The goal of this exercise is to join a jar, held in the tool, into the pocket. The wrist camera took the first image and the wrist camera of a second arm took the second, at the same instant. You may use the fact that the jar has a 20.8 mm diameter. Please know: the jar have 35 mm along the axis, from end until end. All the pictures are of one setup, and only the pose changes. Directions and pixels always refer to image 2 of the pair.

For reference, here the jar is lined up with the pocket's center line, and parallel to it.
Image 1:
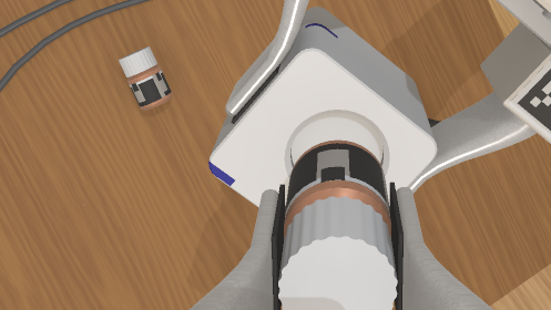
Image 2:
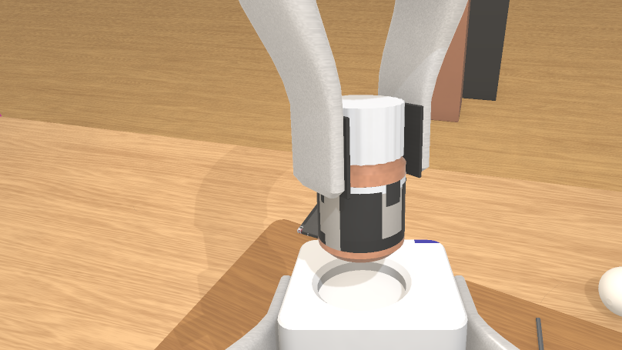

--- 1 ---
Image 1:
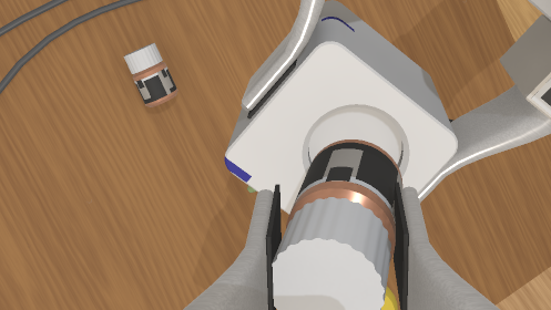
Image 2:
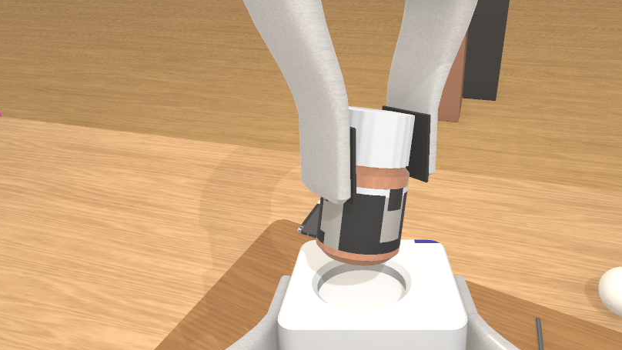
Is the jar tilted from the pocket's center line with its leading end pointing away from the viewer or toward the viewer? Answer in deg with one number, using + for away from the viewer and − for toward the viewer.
-7.2
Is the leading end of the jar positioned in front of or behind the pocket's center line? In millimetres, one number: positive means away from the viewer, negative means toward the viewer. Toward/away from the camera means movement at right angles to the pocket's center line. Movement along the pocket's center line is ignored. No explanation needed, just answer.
2
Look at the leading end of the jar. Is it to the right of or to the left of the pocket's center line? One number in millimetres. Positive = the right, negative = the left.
-1
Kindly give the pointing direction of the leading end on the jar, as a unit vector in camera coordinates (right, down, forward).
[-0.12, 0.99, 0.12]
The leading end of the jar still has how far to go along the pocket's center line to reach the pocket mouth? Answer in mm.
7 mm

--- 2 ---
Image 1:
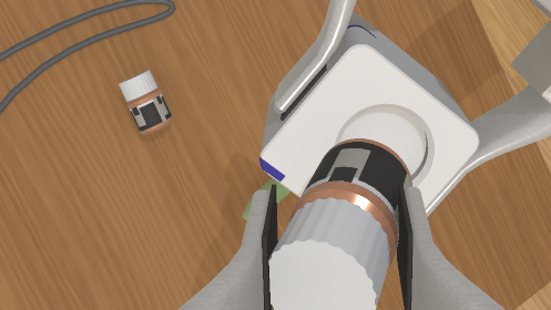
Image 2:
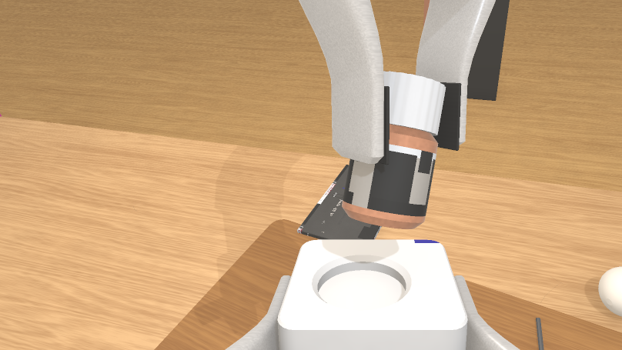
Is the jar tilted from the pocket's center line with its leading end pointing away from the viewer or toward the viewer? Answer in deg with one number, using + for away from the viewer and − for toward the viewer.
-16.7
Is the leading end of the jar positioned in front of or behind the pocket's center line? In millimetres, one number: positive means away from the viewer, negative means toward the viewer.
3
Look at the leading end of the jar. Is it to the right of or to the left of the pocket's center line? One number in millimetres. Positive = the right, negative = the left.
5
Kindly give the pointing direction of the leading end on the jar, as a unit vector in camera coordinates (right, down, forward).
[-0.18, 0.98, -0.04]
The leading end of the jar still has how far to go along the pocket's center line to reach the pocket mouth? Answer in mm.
14 mm

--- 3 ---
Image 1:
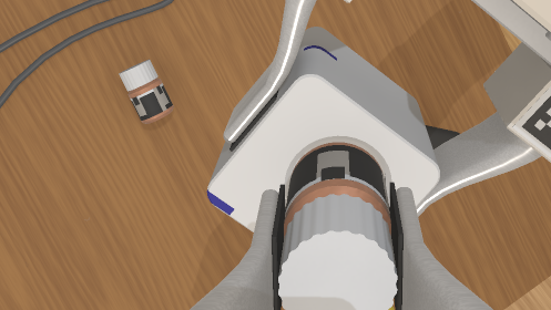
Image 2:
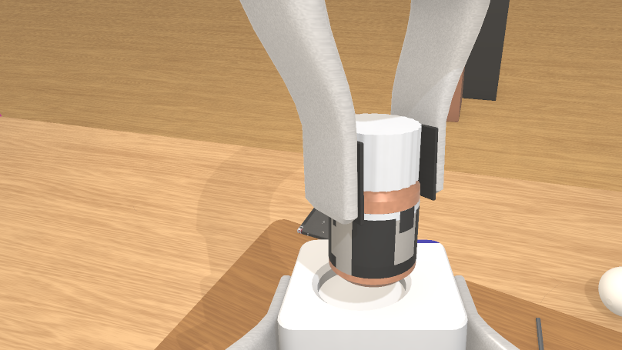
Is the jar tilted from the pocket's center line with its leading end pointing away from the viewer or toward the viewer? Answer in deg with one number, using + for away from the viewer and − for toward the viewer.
1.8
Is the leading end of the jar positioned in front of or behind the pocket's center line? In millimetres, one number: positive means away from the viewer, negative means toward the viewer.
-3
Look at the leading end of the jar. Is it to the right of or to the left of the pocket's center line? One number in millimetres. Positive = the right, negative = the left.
3
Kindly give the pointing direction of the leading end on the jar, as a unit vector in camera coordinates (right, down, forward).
[-0.03, 0.96, 0.28]
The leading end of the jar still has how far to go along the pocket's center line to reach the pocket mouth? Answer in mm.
5 mm

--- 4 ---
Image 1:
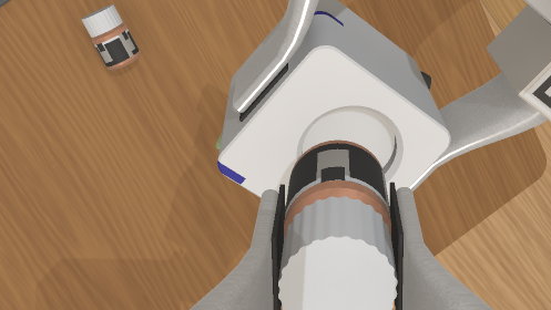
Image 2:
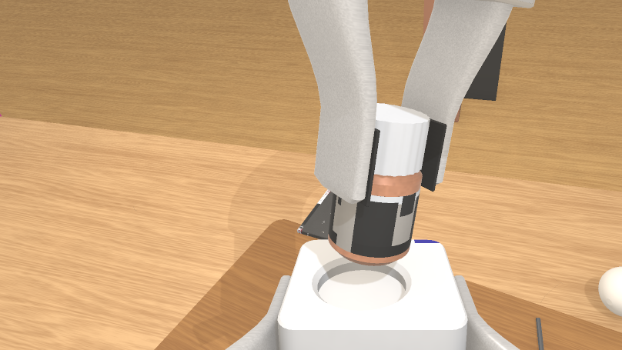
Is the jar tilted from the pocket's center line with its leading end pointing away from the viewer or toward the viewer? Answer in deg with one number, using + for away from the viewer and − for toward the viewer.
2.0
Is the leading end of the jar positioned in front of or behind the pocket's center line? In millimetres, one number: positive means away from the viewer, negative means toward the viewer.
4
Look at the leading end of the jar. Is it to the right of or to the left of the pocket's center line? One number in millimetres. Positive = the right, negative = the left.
2
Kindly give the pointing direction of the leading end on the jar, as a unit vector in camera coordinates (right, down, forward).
[-0.13, 0.95, 0.28]
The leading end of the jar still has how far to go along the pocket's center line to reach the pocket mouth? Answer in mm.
7 mm
